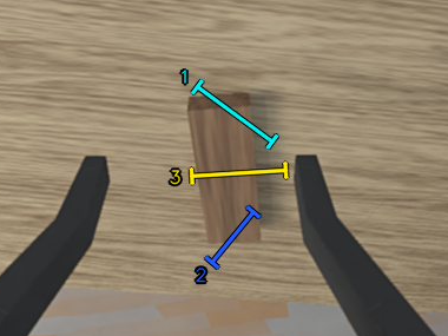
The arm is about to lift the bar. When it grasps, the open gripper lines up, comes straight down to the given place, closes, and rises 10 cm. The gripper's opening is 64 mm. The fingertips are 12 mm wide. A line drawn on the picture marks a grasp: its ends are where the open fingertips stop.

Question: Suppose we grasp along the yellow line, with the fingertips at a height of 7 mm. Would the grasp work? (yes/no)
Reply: yes
